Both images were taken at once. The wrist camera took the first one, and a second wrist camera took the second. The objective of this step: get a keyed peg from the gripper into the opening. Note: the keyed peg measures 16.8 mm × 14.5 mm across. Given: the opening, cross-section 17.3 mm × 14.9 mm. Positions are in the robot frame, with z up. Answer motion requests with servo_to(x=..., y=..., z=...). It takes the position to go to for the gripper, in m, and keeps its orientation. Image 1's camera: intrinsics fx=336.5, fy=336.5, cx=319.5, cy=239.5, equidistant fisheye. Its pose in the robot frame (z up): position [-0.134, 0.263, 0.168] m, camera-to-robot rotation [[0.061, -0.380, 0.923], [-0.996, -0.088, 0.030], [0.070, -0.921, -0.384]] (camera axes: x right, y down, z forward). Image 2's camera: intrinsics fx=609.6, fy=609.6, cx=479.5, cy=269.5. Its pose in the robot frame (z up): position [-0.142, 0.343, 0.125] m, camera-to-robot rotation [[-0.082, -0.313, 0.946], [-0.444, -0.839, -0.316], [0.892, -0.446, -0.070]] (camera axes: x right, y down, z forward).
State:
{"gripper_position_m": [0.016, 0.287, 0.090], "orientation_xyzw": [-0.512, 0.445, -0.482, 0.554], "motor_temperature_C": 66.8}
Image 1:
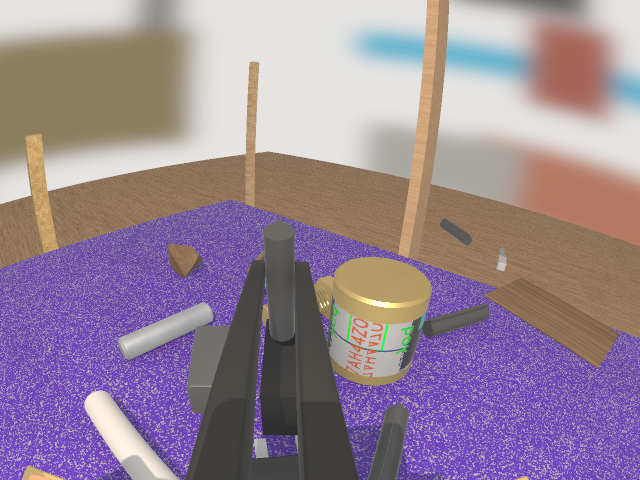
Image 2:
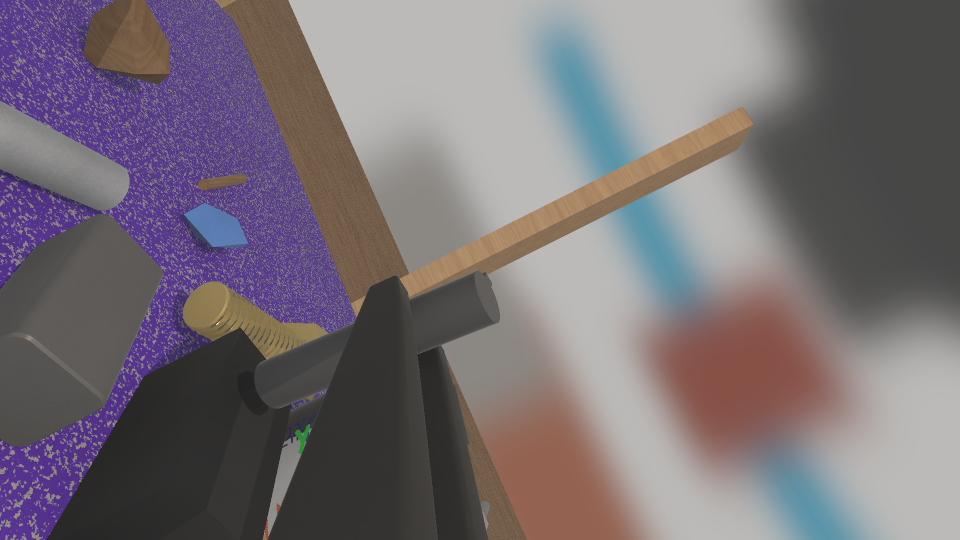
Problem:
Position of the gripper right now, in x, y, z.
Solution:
[0.016, 0.287, 0.090]
